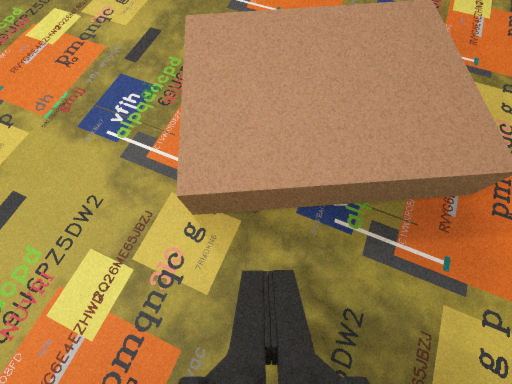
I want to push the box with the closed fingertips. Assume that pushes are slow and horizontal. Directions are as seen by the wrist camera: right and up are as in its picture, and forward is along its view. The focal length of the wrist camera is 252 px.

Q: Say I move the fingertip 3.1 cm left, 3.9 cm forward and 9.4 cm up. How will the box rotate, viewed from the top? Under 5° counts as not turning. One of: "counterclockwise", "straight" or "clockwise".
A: clockwise

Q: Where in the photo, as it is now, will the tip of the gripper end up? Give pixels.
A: (213, 99)

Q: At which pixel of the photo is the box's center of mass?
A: (320, 99)

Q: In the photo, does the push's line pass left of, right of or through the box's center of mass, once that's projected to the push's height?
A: Left of it

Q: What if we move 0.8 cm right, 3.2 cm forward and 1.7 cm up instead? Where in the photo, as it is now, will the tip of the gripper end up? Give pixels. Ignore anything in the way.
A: (278, 230)
